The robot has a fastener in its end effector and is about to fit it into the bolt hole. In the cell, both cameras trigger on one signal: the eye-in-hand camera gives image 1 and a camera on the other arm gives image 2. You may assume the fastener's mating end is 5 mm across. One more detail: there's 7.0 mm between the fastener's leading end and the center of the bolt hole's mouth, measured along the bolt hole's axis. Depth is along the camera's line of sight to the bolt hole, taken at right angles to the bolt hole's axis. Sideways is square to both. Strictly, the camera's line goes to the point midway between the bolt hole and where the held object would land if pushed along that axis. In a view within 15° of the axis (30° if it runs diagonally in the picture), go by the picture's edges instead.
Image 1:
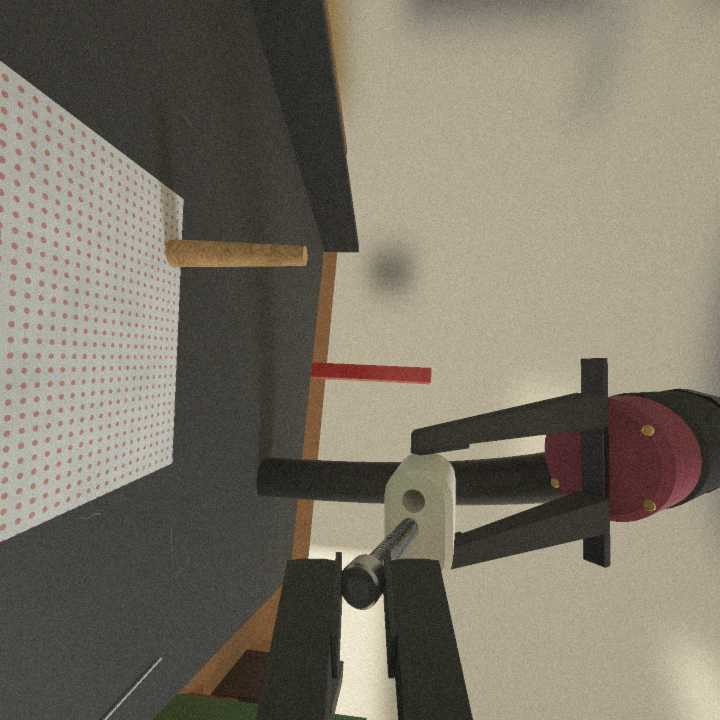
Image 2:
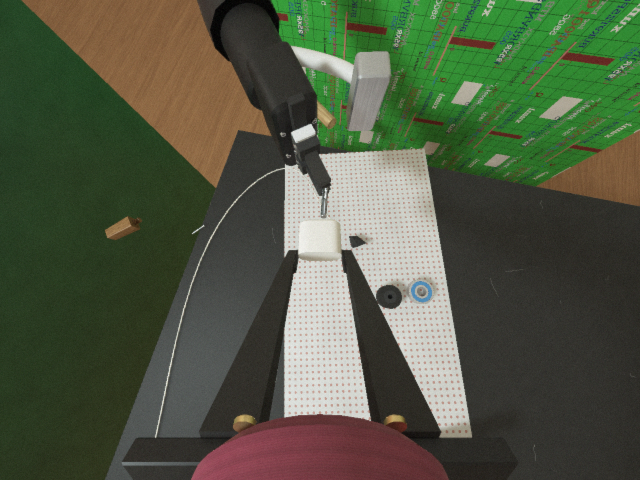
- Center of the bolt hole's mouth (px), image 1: (413, 501)
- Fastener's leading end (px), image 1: (410, 527)
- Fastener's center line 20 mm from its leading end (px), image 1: (385, 555)
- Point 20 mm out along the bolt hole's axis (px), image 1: (401, 528)
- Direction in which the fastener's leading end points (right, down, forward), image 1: [0.38, 0.10, 0.92]
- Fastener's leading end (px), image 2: (323, 216)
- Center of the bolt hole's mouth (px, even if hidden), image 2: (329, 224)
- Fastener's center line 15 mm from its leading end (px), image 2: (324, 202)
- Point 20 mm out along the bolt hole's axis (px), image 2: (328, 202)
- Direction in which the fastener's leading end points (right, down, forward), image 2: [-0.06, 0.86, -0.51]
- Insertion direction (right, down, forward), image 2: [0.00, 0.91, -0.41]
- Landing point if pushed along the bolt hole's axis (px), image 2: (323, 224)
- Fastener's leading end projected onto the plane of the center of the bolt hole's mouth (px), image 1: (413, 517)
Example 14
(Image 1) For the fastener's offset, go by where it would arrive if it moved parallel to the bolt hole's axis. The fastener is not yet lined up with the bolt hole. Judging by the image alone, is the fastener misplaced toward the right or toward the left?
Toward the right
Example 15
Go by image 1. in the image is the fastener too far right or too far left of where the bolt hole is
too far right
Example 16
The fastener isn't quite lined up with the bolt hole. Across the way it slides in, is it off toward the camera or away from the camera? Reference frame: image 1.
away
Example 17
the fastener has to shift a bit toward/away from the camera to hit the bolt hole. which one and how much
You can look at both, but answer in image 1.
toward, 4.2 mm
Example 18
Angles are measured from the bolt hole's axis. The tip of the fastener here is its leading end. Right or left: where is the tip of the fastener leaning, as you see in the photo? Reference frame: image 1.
right
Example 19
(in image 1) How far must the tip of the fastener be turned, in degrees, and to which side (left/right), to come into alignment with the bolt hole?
8 degrees, left
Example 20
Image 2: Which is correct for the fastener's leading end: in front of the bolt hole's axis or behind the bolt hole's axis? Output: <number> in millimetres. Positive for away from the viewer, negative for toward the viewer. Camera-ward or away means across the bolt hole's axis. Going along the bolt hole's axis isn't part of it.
-0.2
